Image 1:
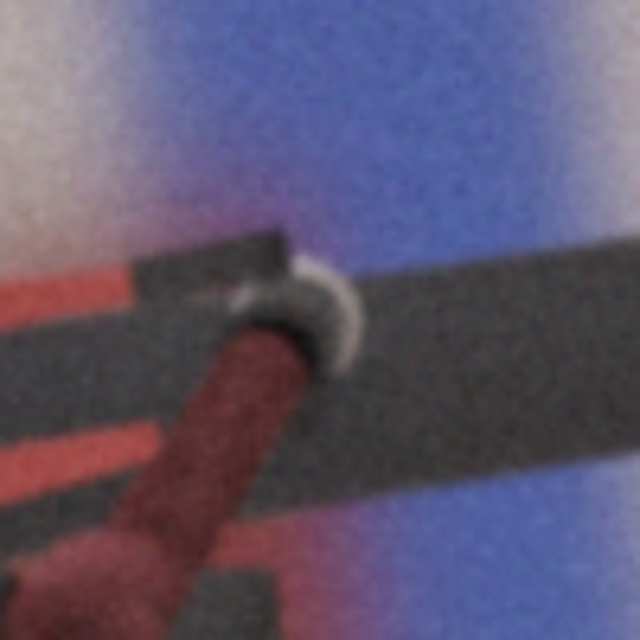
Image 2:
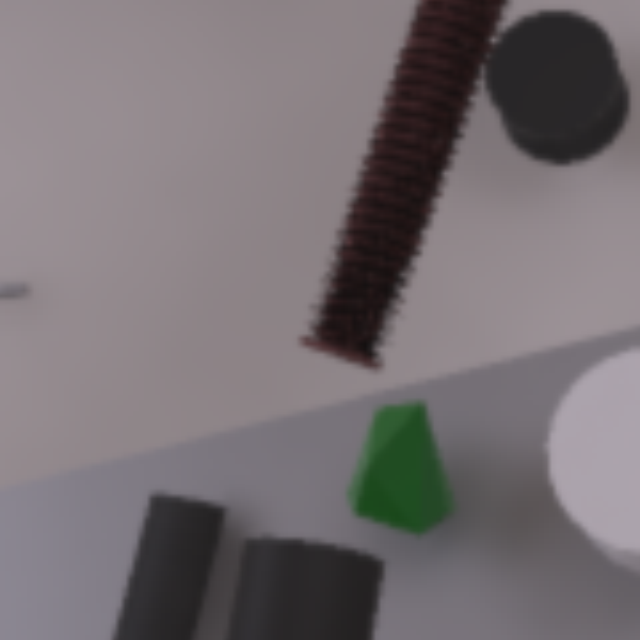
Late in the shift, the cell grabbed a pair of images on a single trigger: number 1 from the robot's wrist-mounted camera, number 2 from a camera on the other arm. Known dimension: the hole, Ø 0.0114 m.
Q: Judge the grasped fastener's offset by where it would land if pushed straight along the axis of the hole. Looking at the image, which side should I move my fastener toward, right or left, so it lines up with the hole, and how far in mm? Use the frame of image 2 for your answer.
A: Right, 1.1 mm
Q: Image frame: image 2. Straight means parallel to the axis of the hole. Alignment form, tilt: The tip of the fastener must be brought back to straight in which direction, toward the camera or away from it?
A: The tip must be brought back 15° toward the camera.
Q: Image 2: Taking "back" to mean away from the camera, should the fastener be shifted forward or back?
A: forward
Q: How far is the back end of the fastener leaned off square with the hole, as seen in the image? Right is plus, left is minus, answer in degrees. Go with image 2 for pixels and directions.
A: 9°
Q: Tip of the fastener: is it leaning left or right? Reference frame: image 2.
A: Left.
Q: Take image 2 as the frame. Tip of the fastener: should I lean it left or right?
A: Right.
